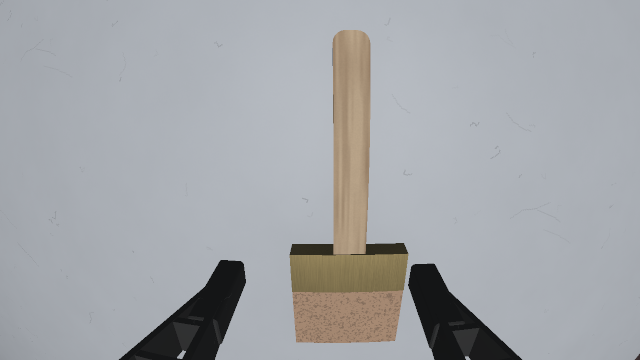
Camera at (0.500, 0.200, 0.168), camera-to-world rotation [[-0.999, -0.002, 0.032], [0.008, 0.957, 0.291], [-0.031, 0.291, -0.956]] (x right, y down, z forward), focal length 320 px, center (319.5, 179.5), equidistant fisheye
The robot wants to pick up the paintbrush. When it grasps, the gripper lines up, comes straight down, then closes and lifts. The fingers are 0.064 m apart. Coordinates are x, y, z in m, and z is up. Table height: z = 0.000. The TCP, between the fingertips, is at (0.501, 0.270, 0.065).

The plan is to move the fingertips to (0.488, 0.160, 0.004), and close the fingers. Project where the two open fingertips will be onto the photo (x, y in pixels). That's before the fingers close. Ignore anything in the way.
(289, 9) and (414, 13)

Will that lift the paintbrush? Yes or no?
No

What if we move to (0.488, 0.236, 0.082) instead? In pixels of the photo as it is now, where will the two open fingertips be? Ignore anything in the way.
(261, 211) and (471, 213)

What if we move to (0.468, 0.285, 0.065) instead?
(328, 306) and (475, 299)

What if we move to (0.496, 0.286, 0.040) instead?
(270, 273) and (402, 274)

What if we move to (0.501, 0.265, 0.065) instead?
(244, 263) and (410, 266)
